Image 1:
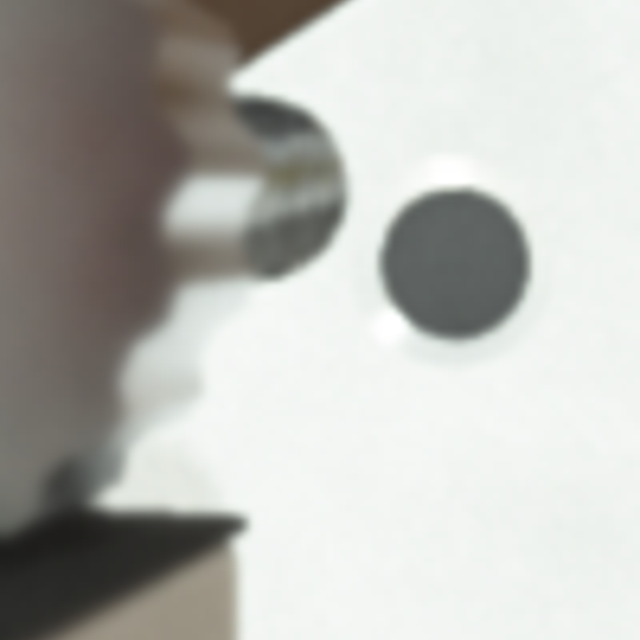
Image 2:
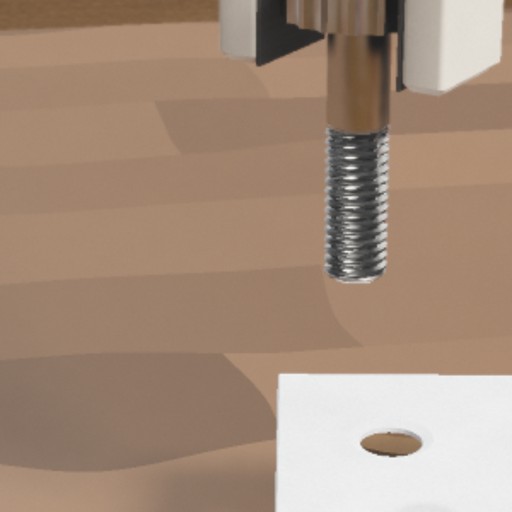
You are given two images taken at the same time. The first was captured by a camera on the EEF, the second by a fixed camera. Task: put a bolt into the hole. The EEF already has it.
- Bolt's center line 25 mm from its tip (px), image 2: (357, 146)
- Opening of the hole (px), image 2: (391, 437)
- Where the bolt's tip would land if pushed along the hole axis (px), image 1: (385, 190)
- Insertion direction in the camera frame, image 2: [0.00, 0.93, 0.36]
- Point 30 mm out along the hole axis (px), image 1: (365, 279)

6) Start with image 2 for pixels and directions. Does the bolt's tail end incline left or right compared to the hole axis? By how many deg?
0°
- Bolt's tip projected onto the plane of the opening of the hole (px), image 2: (351, 440)
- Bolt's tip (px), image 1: (262, 190)
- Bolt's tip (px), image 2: (355, 272)
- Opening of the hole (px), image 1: (451, 263)
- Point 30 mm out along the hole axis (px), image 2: (395, 296)
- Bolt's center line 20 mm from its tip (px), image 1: (160, 190)
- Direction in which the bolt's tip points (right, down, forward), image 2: [0.00, 0.93, 0.36]

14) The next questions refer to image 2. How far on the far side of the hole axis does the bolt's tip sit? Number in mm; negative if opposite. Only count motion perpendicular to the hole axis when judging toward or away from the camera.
-1.9

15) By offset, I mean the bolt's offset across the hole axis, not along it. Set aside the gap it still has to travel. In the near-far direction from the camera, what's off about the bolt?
It's too near the camera.

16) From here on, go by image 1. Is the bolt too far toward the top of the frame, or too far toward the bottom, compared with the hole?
Too far toward the top

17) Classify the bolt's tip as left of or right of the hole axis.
Left
